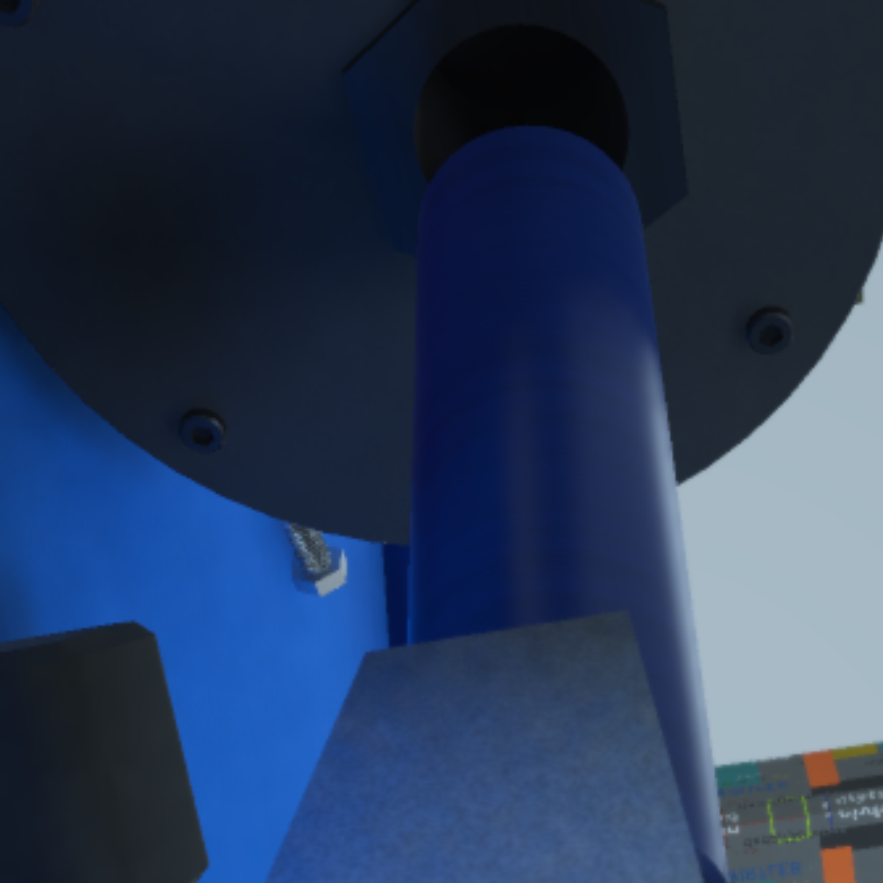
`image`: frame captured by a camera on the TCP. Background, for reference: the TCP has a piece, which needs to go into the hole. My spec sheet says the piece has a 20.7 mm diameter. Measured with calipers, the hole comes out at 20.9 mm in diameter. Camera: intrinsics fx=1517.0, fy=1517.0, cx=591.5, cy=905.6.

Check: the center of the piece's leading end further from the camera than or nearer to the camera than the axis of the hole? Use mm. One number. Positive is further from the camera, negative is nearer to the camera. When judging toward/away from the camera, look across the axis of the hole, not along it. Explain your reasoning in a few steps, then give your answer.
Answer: Tip at (530, 237), hole at (521, 137)
Gap along the axis ≈ 14.9 mm
Pushed straight in, it lands at (525, 153)
Its miss has a component of 16.4 px further from the camera
Scale that way ≈ 10.15 px/mm
Offset = 16.4 / 10.15 = 1.6 mm
So: 1.6
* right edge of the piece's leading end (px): (641, 232)
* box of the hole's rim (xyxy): [414, 24, 628, 238]
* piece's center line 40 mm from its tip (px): (545, 525)
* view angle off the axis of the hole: 27°
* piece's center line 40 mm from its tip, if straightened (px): (545, 525)
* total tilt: 0°
